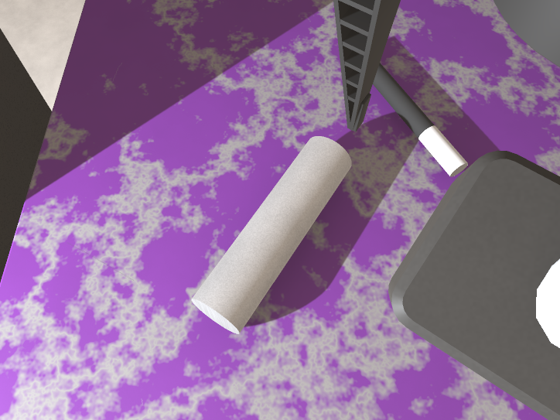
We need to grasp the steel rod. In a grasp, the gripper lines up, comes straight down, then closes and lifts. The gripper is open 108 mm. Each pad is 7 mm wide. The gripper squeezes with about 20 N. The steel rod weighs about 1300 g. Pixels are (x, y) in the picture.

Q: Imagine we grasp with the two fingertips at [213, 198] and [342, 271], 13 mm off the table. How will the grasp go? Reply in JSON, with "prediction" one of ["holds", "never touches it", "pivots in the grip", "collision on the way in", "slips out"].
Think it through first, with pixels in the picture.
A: Way in: clear.
The fingers overlap it by 25 mm from their tips.
Width at the pads: 37 mm
Once gripped, the pads press on it head-on.
Weight: about 1300 g
Center of mass: [277, 228], 2 mm horizontally from the middle of where it's gripped
The pads can hold that.
Answer: {"prediction": "holds"}
